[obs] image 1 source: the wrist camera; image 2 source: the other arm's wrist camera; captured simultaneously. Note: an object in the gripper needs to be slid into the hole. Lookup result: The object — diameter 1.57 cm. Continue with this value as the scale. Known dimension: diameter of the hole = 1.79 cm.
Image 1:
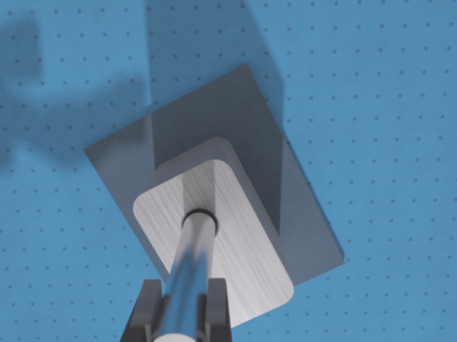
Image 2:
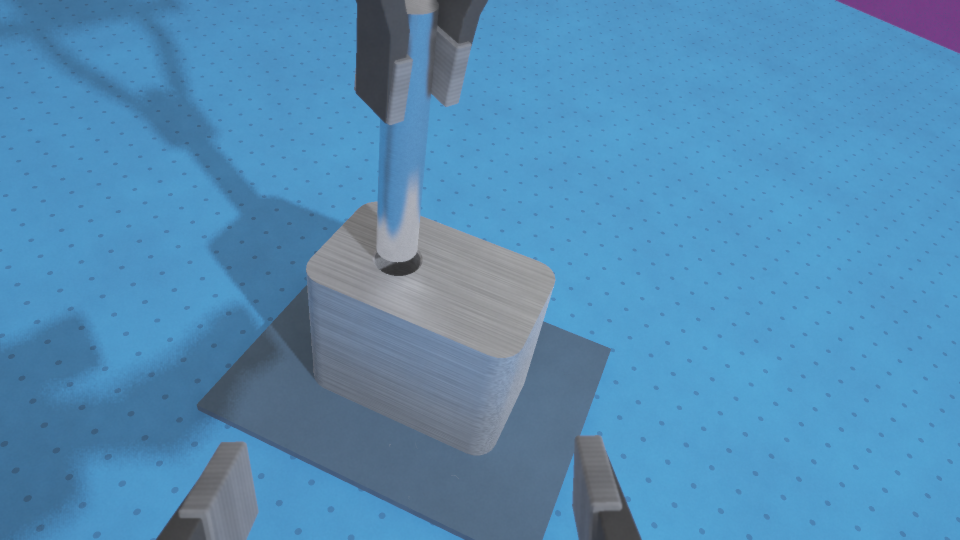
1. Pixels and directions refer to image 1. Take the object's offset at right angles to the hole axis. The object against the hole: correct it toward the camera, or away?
away
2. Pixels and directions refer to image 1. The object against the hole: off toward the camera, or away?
toward the camera
